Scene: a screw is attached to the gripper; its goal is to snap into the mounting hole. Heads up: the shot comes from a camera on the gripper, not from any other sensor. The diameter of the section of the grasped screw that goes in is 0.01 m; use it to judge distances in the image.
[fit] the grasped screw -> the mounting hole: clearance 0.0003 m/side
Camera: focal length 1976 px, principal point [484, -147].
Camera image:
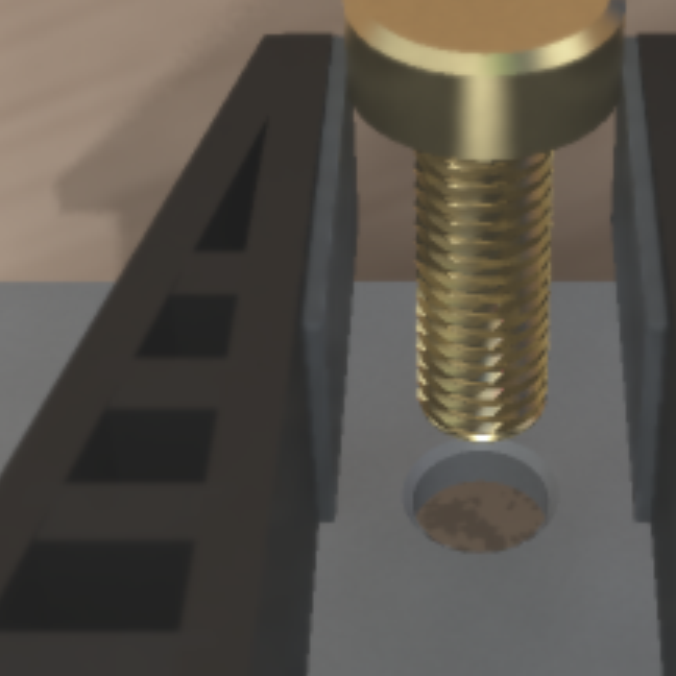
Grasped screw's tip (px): [482, 399]
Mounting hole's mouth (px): [480, 492]
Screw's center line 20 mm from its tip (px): [483, 184]
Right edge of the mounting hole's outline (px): [548, 492]
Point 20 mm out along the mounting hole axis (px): [480, 289]
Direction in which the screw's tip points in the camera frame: [0.00, 0.89, 0.46]
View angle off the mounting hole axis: 45°
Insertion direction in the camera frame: [0.00, 0.89, 0.46]
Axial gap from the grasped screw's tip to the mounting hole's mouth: 0.96 cm
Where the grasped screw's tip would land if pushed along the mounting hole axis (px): [482, 493]
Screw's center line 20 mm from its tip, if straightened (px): [482, 183]
